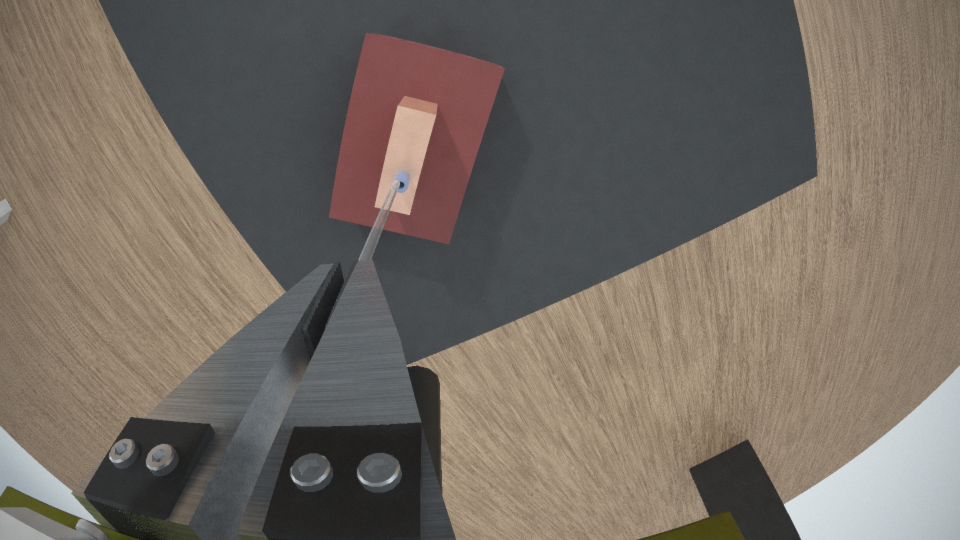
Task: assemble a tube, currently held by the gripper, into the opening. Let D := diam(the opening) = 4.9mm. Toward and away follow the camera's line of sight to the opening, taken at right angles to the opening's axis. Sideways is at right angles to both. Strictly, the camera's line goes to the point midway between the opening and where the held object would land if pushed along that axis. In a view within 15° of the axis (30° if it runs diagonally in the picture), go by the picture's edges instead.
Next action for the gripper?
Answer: Swing the tube's tail end 6° away from the camera, pivoting on its tip. Move the tube 2 mm right and 5 mm away from the camera. Then push it straight in.
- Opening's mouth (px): (400, 185)
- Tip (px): (396, 183)
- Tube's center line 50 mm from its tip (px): (385, 209)
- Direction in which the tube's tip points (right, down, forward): [-0.10, -0.42, 0.90]
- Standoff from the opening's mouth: 12 mm
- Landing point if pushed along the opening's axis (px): (398, 176)
